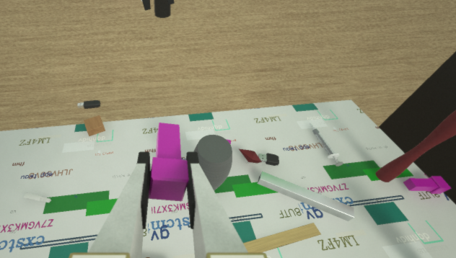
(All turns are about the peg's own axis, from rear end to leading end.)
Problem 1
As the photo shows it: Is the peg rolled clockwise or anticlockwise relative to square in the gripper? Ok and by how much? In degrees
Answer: Clockwise, 8°
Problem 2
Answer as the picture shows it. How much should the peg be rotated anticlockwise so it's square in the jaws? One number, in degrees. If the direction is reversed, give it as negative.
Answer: 8
